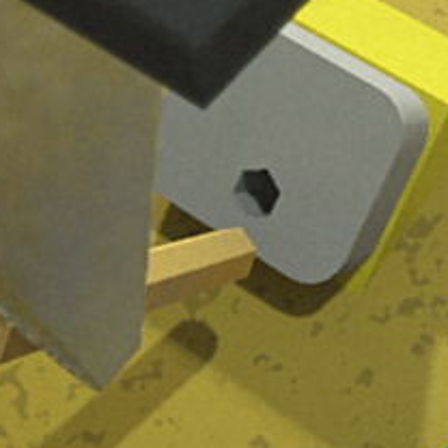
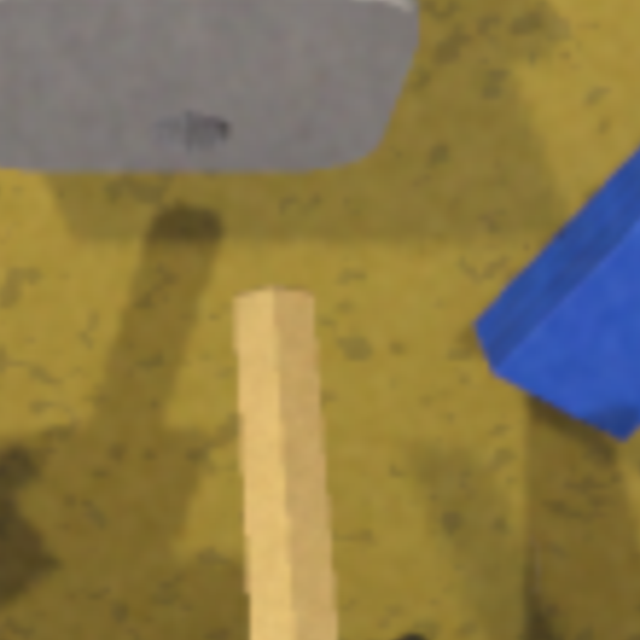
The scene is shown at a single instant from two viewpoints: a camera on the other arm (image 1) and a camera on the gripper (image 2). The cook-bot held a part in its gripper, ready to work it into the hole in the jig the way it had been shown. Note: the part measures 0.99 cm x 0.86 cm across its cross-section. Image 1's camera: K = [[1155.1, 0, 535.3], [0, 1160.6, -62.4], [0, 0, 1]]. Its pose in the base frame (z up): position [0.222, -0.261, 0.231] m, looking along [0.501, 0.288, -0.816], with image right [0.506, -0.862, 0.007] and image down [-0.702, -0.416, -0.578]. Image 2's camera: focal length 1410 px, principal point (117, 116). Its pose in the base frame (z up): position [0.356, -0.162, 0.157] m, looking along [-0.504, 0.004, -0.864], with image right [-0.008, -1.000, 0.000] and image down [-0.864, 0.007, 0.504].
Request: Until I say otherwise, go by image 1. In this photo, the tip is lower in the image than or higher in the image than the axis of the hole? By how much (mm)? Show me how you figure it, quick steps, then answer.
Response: Tip at (233, 253), hole at (255, 193)
Gap along the axis ≈ 18.3 mm
Pushed straight in, it lands at (283, 239)
Its miss has a component of 50.8 px down in the image
Scale that way ≈ 5.28 px/mm
Offset = 50.8 / 5.28 = 9.6 mm
Final answer: 9.6 mm lower
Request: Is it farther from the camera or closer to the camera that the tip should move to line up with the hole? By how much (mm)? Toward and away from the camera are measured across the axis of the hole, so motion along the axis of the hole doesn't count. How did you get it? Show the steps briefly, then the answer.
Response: Image 1: tip at (233, 253), hole at (255, 193)
Image 2: tip at (273, 297), hole at (189, 132)
Let g be the gap along the axis, d the offset away from image 1's camera, and s the offset downward in image 1
s ≈ 9.6 mm
In image 1 it looks 5.3 mm out along the axis: 0.49 g + 0.87 d - 0.04 s = 5.3
In image 2 it looks 18.7 mm out along the axis: 0.89 g + 0.27 d + 0.35 s = 18.7
Solving: g = 18.4 mm, d = -3.8 mm
Final answer: 3.8 mm farther
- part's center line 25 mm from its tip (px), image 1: (151, 279)
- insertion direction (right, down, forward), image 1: [0.27, 0.11, 0.96]
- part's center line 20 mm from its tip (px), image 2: (284, 477)
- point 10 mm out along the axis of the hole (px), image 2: (191, 212)
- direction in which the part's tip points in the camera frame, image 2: [-0.01, -0.89, 0.45]
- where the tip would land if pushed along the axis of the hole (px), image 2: (265, 150)
